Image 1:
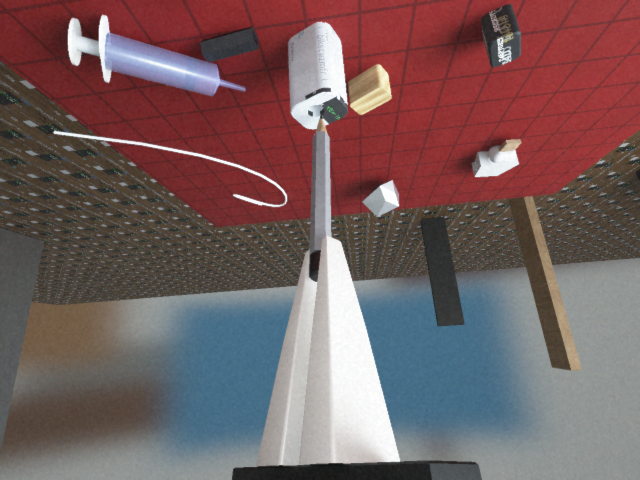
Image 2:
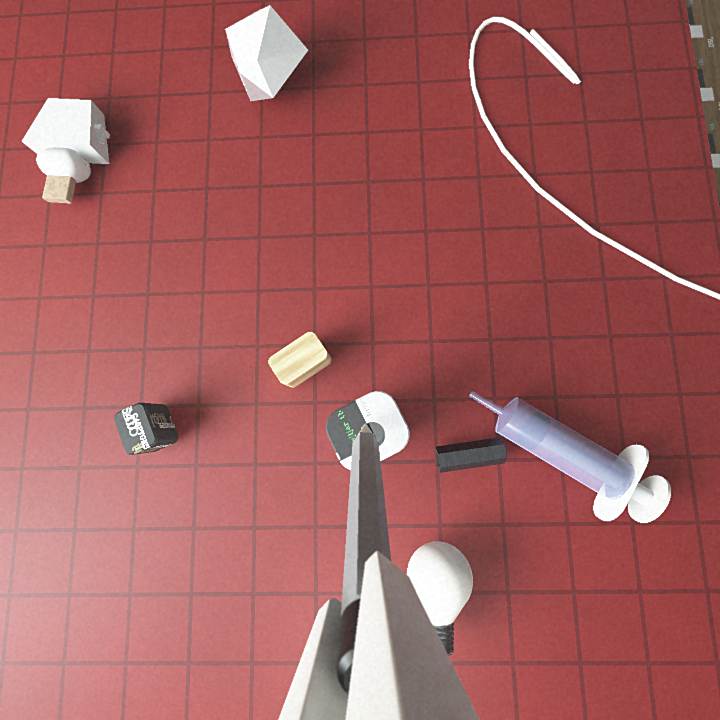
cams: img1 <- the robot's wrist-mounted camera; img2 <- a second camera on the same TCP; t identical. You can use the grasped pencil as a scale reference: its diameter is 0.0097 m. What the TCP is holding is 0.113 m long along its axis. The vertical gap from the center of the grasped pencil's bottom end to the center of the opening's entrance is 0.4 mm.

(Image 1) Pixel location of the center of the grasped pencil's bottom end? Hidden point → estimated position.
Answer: (321, 115)

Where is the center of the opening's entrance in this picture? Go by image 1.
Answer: (315, 111)

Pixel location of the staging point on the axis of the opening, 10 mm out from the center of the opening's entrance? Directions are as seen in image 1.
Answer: (316, 125)

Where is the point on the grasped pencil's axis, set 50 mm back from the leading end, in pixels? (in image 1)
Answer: (320, 172)

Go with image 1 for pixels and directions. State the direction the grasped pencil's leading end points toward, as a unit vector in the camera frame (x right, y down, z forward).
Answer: [0.00, -0.81, 0.59]

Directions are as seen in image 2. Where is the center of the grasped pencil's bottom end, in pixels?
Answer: (365, 424)

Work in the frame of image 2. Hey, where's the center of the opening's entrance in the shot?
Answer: (372, 435)

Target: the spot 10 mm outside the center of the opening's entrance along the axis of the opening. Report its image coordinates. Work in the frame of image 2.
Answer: (372, 435)

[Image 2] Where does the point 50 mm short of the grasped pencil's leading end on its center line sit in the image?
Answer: (366, 479)

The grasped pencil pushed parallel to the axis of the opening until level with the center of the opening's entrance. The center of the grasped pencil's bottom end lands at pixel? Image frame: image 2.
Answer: (365, 424)

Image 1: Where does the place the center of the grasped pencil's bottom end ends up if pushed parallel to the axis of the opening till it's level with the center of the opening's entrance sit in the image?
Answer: (321, 115)

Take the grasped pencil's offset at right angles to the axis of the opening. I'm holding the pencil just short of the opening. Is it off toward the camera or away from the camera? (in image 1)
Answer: It's off away from the camera.

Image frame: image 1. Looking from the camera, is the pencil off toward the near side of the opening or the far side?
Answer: Far side

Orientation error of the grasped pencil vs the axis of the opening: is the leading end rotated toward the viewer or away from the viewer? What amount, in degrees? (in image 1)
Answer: Away, 18 degrees

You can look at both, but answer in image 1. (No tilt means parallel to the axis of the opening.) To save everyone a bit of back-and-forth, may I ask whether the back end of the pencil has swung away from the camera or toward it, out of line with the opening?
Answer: Toward

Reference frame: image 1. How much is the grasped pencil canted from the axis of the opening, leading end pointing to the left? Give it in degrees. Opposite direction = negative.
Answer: -3

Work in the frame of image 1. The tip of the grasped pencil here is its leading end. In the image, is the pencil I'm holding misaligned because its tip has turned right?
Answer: Yes
